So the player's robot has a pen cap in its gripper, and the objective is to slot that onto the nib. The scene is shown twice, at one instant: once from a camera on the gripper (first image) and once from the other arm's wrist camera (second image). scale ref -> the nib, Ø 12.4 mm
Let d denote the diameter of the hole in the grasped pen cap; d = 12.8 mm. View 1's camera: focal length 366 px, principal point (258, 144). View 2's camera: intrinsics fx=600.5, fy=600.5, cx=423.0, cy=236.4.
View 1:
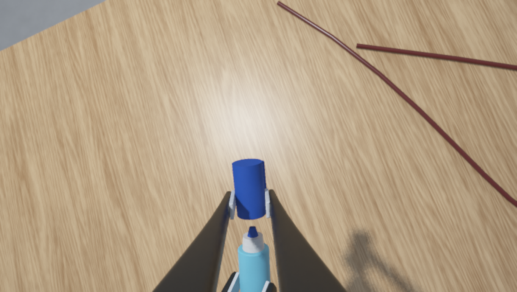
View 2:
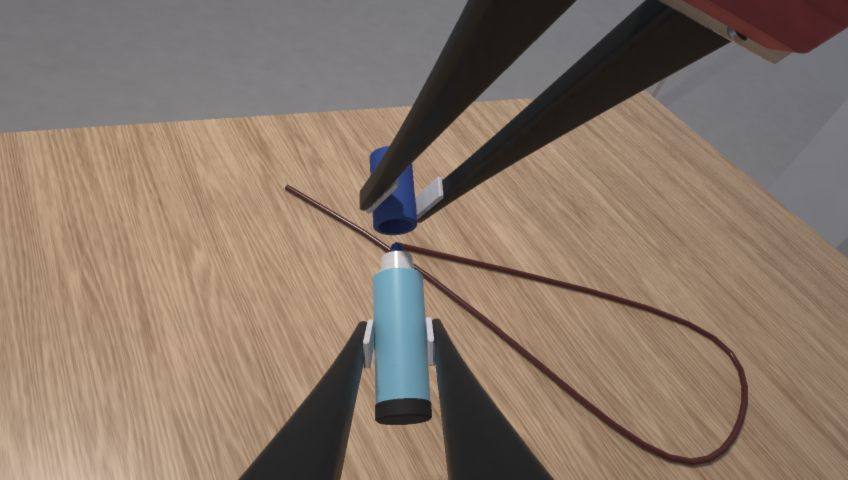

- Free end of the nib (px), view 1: (252, 227)
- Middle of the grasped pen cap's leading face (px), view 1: (251, 214)
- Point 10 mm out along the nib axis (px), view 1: (251, 210)
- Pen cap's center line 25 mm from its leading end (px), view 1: (247, 170)
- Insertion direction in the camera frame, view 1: [0.04, 0.98, 0.19]
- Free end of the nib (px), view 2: (396, 245)
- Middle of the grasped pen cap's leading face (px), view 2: (395, 226)
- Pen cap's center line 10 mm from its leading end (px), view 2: (393, 202)
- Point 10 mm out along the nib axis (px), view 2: (395, 220)
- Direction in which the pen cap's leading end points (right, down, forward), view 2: [0.08, 0.91, -0.40]
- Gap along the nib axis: 7.6 mm
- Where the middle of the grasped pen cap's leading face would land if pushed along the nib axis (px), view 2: (396, 245)
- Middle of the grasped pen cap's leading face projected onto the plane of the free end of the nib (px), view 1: (252, 227)
